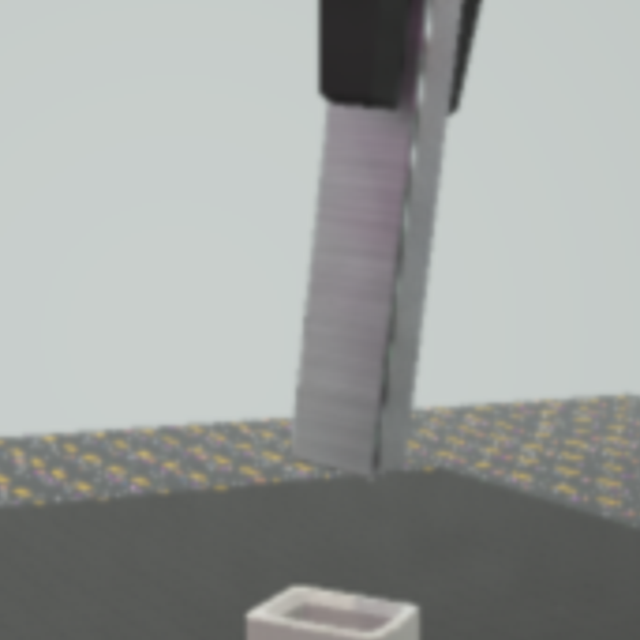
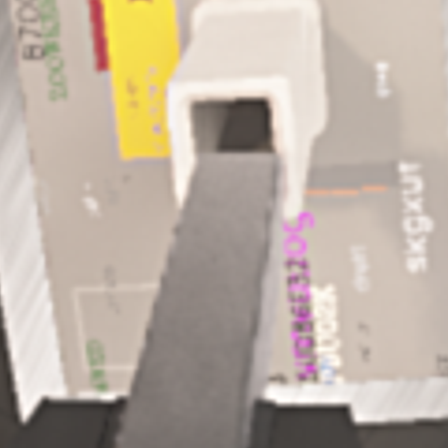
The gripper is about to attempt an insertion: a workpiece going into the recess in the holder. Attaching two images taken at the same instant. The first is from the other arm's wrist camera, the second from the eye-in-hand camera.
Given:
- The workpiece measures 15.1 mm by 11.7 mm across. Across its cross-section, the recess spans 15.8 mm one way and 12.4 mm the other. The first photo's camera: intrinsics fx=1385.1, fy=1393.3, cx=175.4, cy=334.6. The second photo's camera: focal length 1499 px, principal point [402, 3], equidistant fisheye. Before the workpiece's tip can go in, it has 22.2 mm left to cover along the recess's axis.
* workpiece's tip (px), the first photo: [347, 464]
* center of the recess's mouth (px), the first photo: [334, 610]
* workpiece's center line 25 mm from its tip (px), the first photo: [365, 304]
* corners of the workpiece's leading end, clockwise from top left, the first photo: [292, 460], [323, 450], [401, 469], [372, 479]
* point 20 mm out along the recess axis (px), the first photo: [337, 482]
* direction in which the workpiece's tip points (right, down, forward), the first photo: [-0.09, 0.98, 0.15]
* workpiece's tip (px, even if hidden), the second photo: [240, 202]
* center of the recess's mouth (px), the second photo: [232, 152]
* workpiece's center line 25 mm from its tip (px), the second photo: [223, 290]
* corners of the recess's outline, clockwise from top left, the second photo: [185, 103], [269, 98], [279, 200], [197, 205]
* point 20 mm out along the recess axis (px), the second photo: [218, 197]
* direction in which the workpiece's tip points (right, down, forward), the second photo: [-0.02, -0.30, 0.96]
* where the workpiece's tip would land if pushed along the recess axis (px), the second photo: [254, 152]
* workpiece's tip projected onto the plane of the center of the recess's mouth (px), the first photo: [342, 605]
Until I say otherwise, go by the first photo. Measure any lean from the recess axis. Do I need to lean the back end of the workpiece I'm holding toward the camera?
No.
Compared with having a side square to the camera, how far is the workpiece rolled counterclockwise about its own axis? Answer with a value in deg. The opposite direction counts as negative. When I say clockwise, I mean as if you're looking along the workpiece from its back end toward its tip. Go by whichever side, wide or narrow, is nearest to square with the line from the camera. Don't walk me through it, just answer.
-25
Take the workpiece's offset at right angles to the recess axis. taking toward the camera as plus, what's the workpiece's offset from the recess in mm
-2.9 mm
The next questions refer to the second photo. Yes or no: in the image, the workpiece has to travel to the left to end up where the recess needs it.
Yes
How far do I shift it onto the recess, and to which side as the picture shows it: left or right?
3.0 mm to the left
